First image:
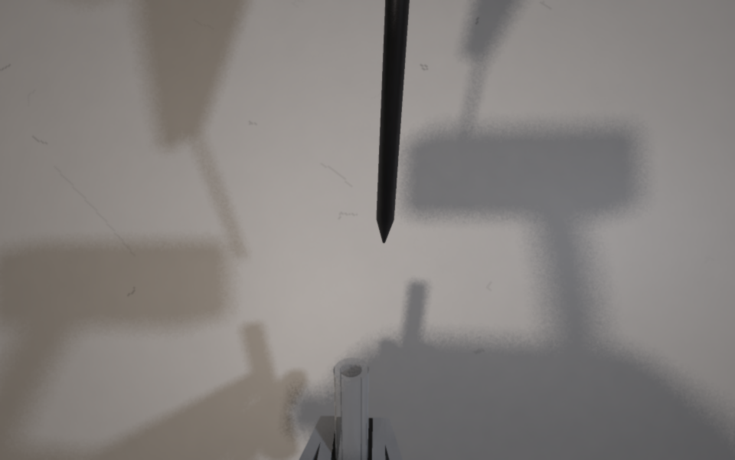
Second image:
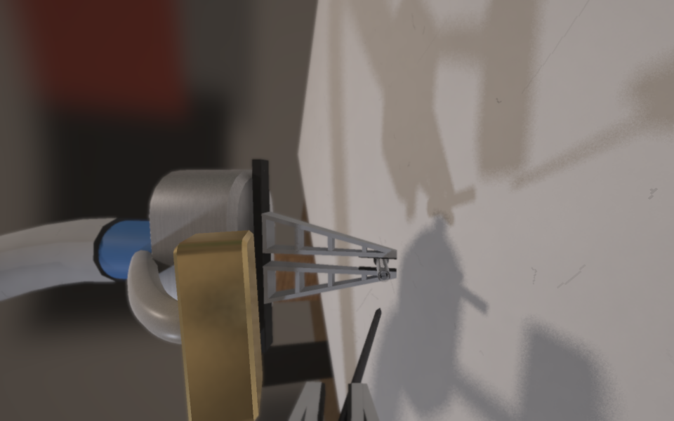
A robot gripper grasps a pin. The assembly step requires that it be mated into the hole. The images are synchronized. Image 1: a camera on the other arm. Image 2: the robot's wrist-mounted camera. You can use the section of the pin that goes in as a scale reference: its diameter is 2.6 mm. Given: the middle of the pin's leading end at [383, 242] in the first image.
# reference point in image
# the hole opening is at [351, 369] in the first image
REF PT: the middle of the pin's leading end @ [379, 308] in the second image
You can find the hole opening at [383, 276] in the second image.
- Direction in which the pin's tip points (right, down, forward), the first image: [-0.03, 0.89, 0.46]
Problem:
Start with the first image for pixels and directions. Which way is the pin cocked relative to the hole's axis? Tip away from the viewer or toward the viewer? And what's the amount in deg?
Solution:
Away, 11°
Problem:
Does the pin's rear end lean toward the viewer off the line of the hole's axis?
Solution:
Yes
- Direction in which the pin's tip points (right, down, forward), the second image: [0.28, -0.13, 0.95]
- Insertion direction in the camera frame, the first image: [-0.01, 0.96, 0.28]
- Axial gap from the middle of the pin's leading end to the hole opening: 2.57 cm
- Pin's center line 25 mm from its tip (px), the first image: [394, 52]
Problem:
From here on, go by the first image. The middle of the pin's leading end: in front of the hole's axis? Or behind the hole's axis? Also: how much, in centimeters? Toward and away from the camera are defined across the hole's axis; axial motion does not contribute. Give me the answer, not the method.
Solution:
In front, 0.33 cm
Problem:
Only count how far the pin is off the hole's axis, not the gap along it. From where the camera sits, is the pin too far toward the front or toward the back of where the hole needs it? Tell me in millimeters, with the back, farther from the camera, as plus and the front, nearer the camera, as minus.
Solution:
-3.3 mm
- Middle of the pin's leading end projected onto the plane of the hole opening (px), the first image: [380, 383]
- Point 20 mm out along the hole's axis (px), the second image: [386, 291]
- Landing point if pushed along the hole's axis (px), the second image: [377, 286]
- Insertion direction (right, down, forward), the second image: [0.10, -0.11, 0.99]
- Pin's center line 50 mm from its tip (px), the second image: [352, 393]
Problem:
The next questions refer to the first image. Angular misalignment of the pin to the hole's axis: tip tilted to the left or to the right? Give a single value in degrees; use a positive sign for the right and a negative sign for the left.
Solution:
-1
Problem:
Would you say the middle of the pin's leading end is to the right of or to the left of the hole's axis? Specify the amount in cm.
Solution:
Right, 0.53 cm
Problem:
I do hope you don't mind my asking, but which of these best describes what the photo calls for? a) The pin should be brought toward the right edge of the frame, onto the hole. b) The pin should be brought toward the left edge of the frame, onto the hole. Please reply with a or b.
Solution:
b
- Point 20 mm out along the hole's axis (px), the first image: [350, 268]
